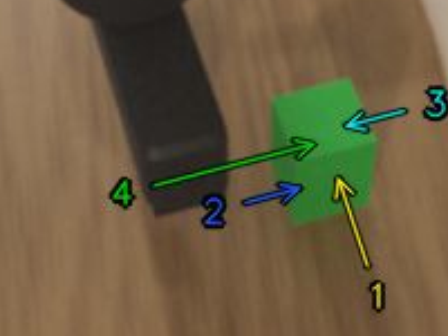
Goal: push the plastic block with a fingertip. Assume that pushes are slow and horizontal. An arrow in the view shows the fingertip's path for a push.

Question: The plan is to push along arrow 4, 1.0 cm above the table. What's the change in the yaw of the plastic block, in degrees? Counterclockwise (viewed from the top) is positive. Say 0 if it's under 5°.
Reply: -29
